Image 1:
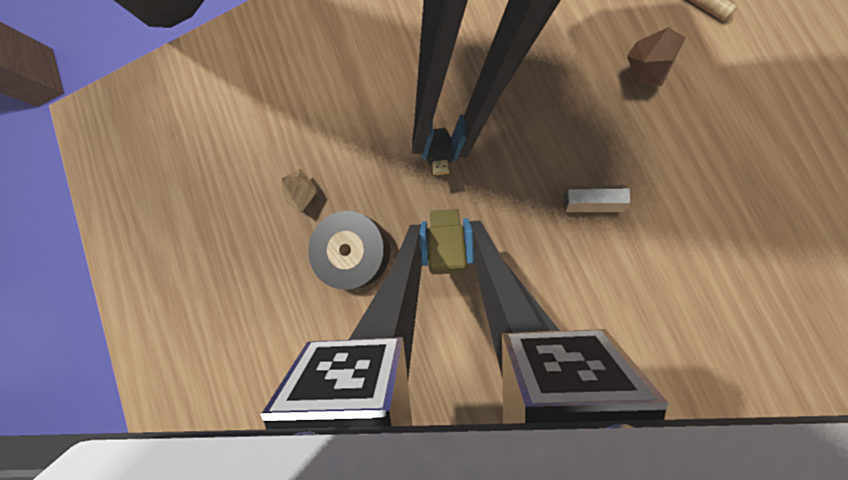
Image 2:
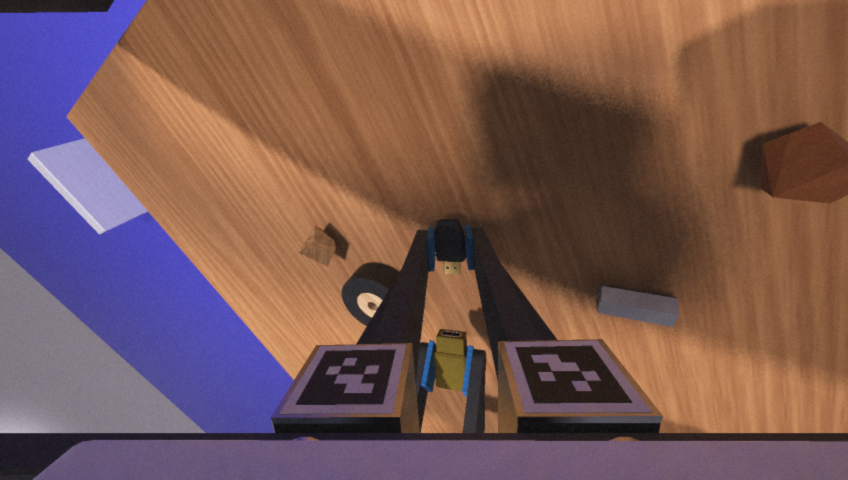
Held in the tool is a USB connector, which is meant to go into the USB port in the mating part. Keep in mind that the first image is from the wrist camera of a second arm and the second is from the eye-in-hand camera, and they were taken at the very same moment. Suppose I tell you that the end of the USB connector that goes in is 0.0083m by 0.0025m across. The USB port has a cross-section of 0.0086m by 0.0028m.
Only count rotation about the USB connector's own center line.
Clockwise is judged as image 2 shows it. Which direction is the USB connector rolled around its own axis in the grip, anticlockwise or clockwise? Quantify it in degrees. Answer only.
clockwise, 17°
